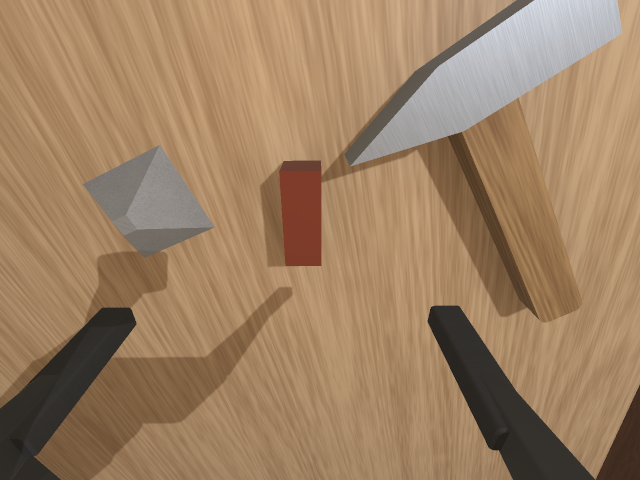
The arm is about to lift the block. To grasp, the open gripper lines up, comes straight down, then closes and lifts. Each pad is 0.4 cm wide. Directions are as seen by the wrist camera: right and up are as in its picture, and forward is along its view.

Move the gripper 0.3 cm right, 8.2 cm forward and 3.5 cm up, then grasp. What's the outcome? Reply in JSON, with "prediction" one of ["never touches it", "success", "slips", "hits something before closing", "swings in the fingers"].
{"prediction": "success"}

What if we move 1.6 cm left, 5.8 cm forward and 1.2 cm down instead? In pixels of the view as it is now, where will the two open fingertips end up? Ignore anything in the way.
(176, 309) and (356, 308)

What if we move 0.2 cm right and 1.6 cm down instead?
(142, 368) and (435, 365)

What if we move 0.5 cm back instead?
(125, 319) and (434, 317)
